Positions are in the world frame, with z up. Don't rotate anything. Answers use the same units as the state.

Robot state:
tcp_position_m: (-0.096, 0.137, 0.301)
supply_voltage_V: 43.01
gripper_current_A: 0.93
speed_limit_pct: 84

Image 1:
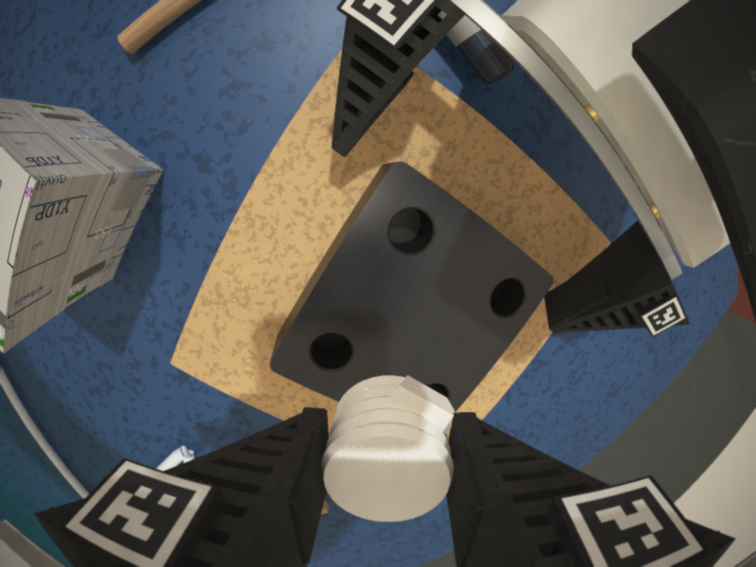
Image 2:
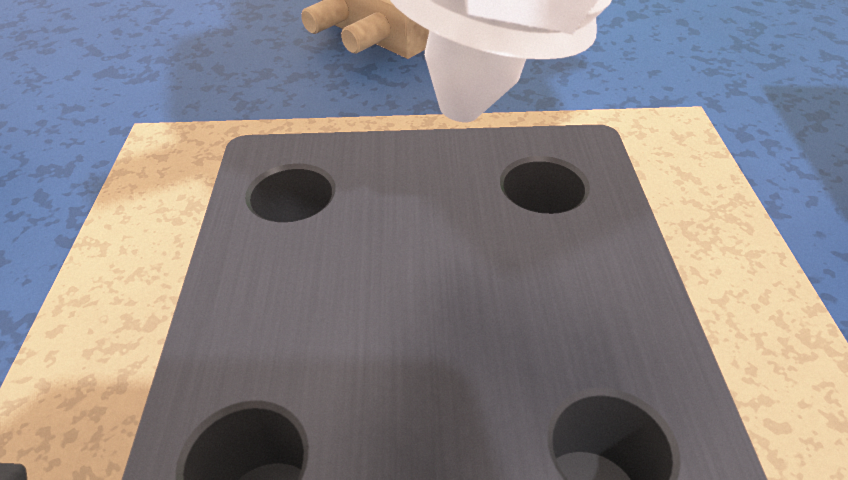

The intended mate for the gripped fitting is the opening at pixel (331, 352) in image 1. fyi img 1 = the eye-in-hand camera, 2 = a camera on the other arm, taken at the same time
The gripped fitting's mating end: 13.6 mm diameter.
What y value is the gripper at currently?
0.137
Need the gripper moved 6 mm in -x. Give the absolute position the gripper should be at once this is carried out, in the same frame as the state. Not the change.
(-0.102, 0.137, 0.301)
